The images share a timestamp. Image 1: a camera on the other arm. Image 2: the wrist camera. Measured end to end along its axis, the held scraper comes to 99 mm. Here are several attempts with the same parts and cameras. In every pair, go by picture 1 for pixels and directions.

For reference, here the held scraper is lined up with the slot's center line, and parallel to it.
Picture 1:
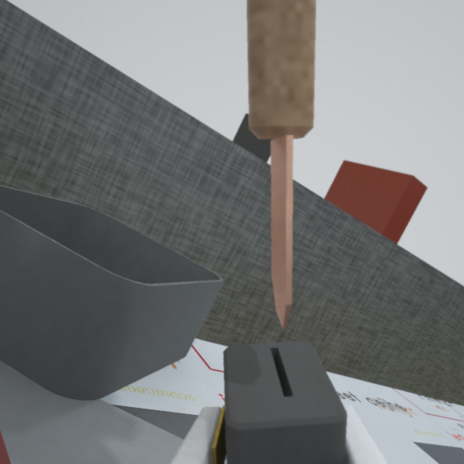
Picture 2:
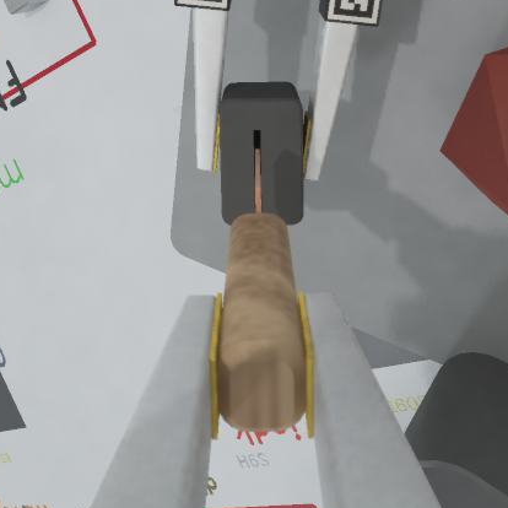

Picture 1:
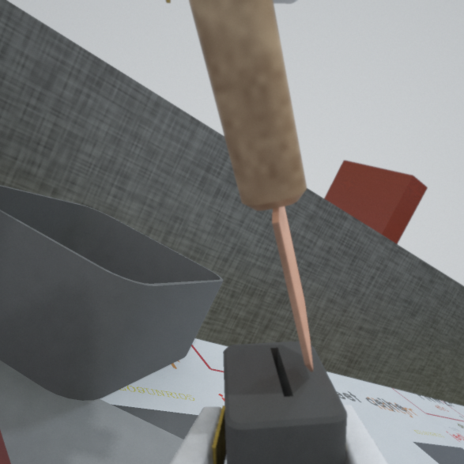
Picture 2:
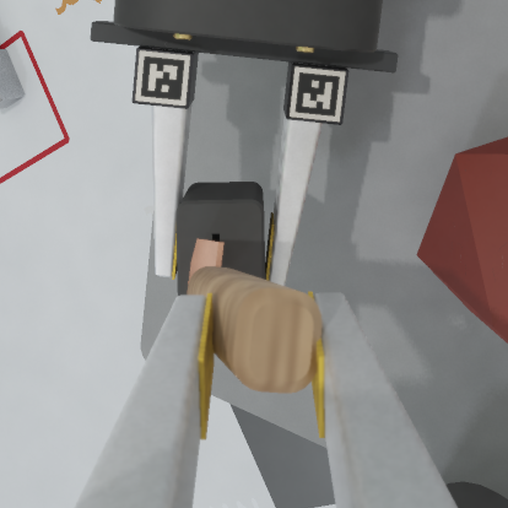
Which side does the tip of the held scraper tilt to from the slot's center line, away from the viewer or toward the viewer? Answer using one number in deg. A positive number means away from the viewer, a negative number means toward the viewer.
15
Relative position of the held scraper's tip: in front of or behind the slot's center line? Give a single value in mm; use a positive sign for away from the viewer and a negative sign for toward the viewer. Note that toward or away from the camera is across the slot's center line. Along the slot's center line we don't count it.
1.5
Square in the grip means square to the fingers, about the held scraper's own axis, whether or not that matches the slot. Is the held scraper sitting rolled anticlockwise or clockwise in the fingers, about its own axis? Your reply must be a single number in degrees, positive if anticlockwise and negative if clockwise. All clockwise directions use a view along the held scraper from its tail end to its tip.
-8
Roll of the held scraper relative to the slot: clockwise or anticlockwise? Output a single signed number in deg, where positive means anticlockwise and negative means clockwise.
-9
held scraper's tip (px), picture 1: (310, 355)
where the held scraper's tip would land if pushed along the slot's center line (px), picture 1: (310, 367)
